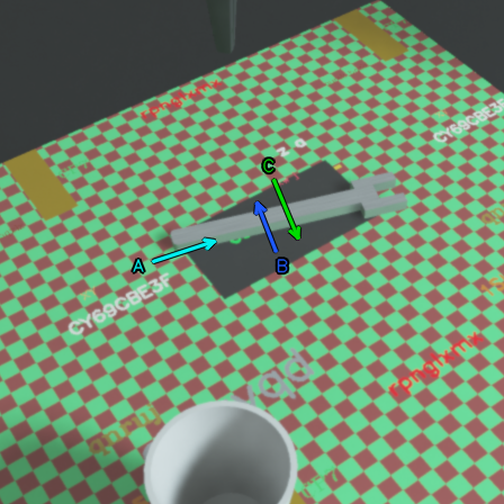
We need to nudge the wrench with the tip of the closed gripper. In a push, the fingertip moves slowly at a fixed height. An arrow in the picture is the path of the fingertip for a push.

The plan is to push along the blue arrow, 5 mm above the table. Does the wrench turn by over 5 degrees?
Yes
